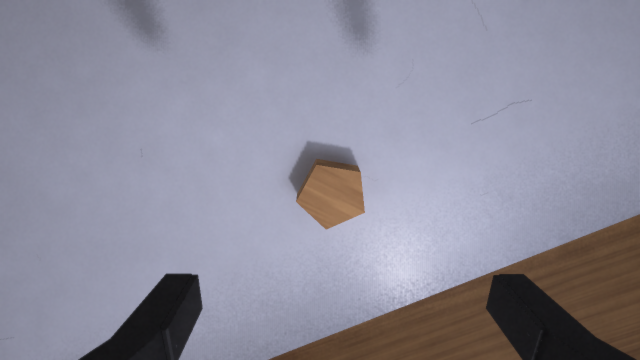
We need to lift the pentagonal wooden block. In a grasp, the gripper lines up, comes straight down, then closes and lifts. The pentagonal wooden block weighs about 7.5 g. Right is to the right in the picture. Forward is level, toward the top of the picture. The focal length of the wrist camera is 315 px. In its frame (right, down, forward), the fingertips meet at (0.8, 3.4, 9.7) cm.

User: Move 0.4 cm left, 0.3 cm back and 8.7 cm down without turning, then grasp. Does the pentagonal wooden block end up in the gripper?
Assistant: Yes.

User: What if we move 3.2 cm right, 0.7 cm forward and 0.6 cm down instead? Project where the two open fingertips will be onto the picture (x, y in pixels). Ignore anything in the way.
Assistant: (304, 258) and (580, 259)

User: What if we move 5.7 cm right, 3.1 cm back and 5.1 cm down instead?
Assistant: (359, 272) and (536, 272)

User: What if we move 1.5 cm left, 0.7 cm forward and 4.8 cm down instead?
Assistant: (202, 206) and (403, 207)

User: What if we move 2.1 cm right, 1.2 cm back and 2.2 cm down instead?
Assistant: (278, 278) and (506, 278)
